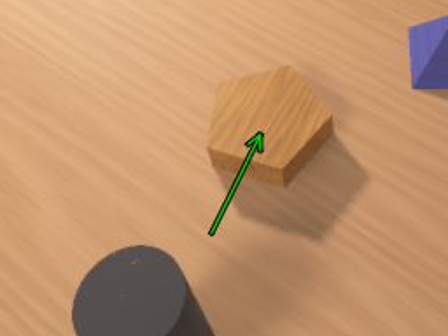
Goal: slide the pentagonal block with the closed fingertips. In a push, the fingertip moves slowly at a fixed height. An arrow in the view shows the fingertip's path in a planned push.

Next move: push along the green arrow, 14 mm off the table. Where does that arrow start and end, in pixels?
From [211, 233] to [260, 134]

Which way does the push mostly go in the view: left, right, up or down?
up

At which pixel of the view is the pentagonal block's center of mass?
[267, 123]

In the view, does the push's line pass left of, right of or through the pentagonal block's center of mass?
Through it

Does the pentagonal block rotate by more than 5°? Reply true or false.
false
